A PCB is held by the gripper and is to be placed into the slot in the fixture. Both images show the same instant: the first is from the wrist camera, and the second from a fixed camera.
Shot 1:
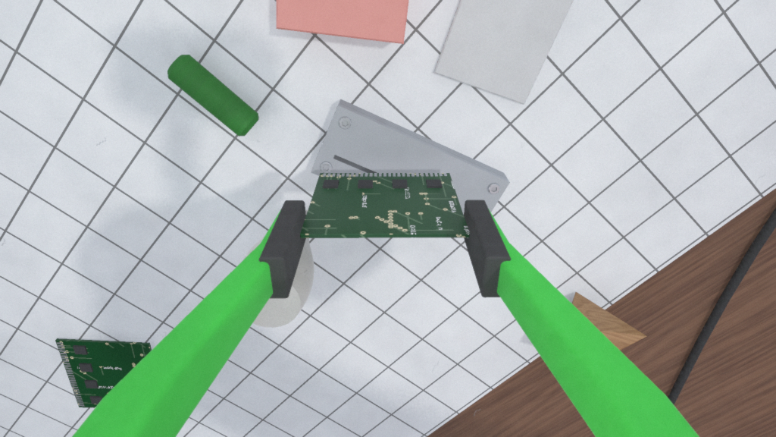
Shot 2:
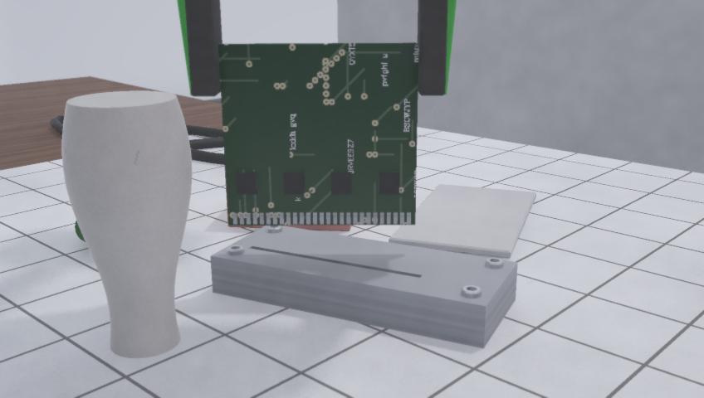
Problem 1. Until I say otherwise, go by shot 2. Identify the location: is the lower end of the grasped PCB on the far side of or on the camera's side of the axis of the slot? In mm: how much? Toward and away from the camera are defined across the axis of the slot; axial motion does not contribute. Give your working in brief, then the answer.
Shot 2: leading end at [321, 224], slot at [331, 260]
Shot 1: leading end at [384, 174], slot at [391, 180]
Let g be the gap along the axis, d the offset away from shot 2's camera, and s the offset to the right in shot 2
s ≈ -2.6 mm
In shot 2 it looks 11.0 mm out along the axis: 0.93 g + 0.37 d = 11.0
In shot 1 it looks -2.9 mm out along the axis: 0.39 g - 0.92 d - 0.02 s = -2.9
Solving: g = 9.0 mm, d = 7.0 mm
=> far side, 7.0 mm

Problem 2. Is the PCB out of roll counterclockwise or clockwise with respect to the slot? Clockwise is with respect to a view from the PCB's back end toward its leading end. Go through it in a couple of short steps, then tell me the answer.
Across its leading end, its midline runs from [231, 224] to [412, 224]
Matched to the slot, that would run from [245, 213] to [406, 237]
So it's rolled about 25° counterclockwise
=> counterclockwise
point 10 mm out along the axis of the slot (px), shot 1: [391, 189]
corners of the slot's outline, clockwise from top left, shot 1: [335, 155], [445, 201], [443, 205], [334, 158]
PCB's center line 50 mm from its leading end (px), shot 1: [385, 230]
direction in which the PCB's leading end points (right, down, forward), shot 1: [-0.01, -0.46, 0.89]
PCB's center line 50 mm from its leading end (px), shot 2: [318, 56]
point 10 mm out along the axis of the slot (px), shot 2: [330, 228]
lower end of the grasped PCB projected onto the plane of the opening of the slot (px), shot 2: [322, 252]
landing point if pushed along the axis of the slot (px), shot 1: [384, 166]

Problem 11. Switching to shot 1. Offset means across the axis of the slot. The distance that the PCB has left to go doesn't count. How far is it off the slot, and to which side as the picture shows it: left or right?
2.8 mm to the left
